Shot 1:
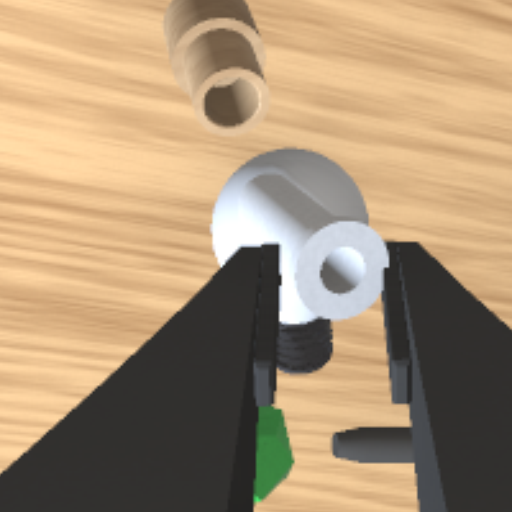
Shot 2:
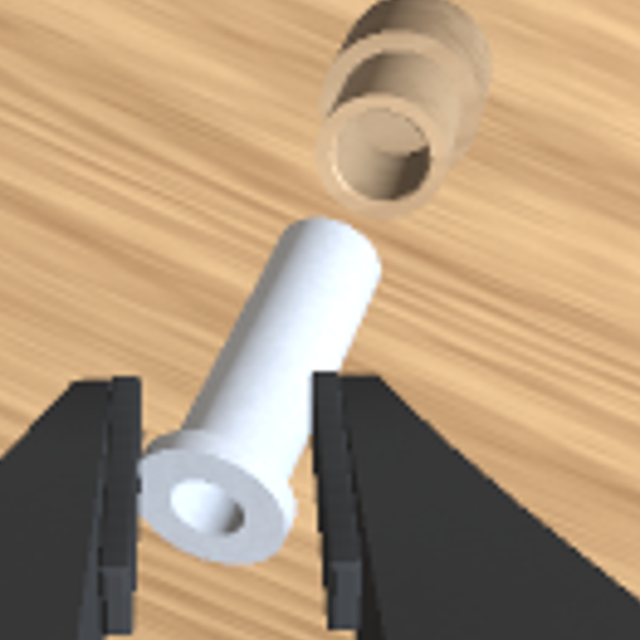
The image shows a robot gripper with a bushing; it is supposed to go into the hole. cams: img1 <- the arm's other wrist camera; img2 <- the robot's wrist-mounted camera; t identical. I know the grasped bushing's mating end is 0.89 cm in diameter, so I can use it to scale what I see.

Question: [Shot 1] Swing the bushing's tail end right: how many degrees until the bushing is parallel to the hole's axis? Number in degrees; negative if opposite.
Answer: -12
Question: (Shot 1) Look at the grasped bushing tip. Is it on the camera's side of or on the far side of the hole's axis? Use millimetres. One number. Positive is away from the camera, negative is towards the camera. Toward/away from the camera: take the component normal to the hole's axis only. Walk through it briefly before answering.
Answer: Shot 1: tip at (267, 203), hole at (232, 102)
Shot 2: tip at (328, 260), hole at (380, 157)
Let g be the gap along the axis, d the offset away from shot 1's camera, and s the offset to the right in shot 1
s ≈ 0.4 mm
In shot 1 it looks 15.2 mm out along the axis: 0.52 g + 0.86 d = 15.2
In shot 2 it looks 9.5 mm out along the axis: 0.37 g - 0.79 d + 0.49 s = 9.5
Solving: g = 27.4 mm, d = 1.1 mm
Answer: 1.1
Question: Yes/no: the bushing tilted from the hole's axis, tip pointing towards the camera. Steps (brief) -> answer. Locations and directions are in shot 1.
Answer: Tip at (267, 203)
20 mm back along its center line: (316, 247)
If it were straight, that would be at (296, 295)
The difference has a component of 32.1 px towards the camera
At about 6.17 px/mm, that's 32.1 / 6.17 = 5.2 mm
Its tail end leans asin(5.2 / 20) = 15° that way, so its tip points away from the camera
Answer: no
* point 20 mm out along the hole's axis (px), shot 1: (253, 169)
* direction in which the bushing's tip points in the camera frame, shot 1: [-0.33, -0.11, 0.94]
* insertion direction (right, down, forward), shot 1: [-0.21, -0.42, 0.88]
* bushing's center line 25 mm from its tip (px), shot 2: (224, 473)
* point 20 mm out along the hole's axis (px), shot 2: (350, 236)
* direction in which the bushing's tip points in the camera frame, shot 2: [0.37, -0.52, 0.77]
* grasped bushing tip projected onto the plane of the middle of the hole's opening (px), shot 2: (374, 148)
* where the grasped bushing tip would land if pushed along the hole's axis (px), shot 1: (236, 107)
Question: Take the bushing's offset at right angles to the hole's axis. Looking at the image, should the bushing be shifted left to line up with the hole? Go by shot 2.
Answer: No
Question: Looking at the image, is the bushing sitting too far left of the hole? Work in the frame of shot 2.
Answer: Yes
